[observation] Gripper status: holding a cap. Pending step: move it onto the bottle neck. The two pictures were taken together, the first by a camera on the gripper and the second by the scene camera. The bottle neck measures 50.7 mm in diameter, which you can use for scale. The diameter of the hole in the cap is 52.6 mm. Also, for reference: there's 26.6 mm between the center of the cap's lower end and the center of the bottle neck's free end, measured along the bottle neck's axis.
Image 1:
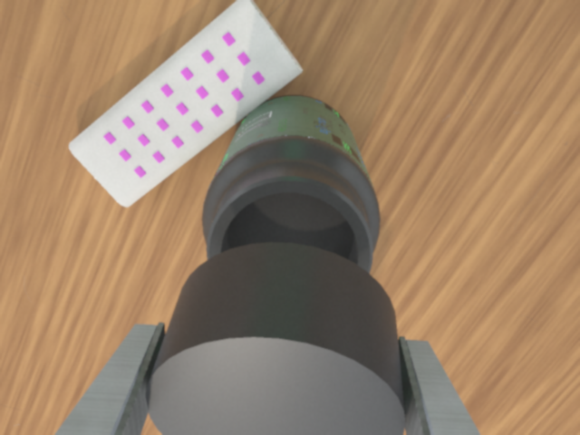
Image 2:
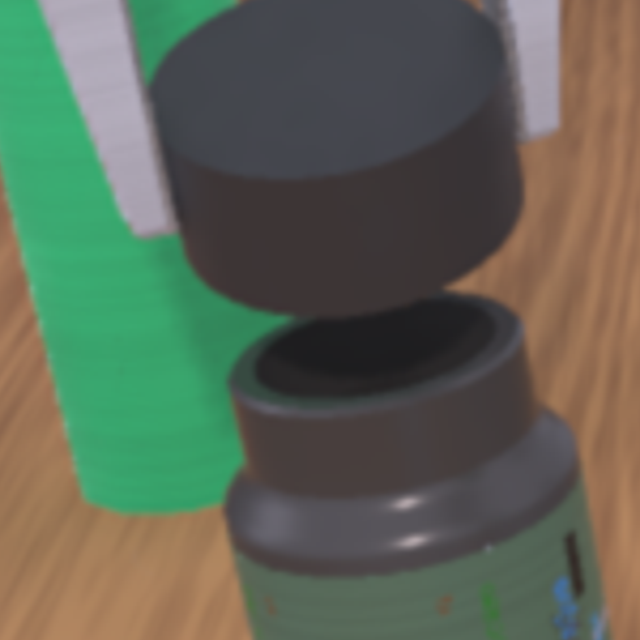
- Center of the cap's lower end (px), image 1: [285, 324]
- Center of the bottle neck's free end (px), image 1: [289, 257]
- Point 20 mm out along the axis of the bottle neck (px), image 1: [287, 291]
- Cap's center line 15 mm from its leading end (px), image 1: [279, 373]
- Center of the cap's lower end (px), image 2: [354, 211]
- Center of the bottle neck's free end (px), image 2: [375, 346]
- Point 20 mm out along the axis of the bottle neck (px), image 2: [352, 237]
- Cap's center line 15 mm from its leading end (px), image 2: [338, 136]
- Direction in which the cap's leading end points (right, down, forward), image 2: [0.07, 0.78, 0.62]
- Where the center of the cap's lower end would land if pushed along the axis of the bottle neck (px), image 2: [384, 358]
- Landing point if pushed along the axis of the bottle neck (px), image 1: [288, 274]
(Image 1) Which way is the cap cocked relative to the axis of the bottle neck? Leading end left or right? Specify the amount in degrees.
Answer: 3° right
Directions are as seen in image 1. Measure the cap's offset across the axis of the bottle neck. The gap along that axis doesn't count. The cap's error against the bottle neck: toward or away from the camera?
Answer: Away
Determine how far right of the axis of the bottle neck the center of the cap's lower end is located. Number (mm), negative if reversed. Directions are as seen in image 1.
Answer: -0.2
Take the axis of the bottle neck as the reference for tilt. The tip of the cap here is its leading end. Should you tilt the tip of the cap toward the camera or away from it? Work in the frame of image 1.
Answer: away
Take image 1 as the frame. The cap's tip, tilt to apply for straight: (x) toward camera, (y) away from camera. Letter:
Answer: y
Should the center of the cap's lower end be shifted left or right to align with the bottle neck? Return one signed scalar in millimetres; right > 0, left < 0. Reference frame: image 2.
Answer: -1.1
